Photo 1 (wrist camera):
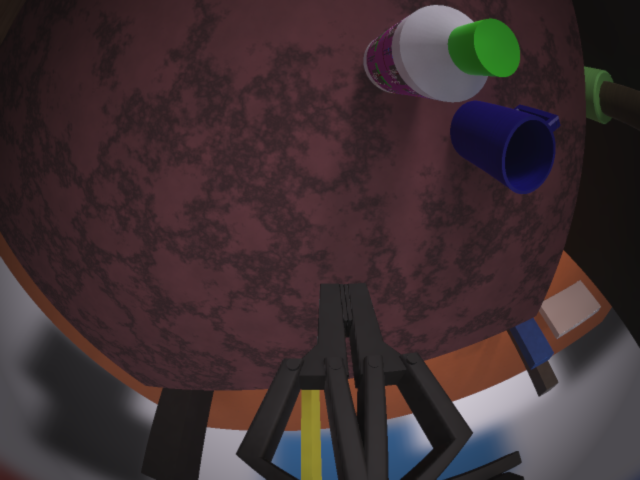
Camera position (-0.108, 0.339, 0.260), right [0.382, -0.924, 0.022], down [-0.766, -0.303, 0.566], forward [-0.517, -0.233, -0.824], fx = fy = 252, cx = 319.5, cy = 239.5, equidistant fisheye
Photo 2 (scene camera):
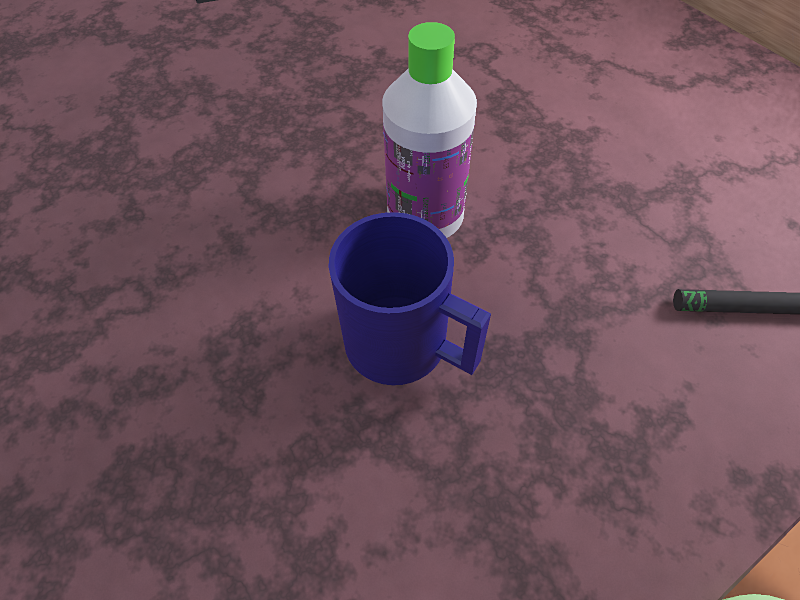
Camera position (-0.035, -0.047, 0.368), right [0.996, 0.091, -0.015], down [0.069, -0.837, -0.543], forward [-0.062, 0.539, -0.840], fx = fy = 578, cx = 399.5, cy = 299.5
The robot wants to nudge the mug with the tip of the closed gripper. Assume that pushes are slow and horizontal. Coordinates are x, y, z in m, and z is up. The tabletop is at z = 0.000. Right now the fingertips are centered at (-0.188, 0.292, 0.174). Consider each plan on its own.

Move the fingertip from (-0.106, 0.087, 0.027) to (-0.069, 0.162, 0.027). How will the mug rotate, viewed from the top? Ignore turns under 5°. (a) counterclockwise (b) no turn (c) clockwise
c

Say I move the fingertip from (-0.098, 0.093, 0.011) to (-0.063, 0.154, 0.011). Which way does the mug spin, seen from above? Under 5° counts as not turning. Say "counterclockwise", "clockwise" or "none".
clockwise
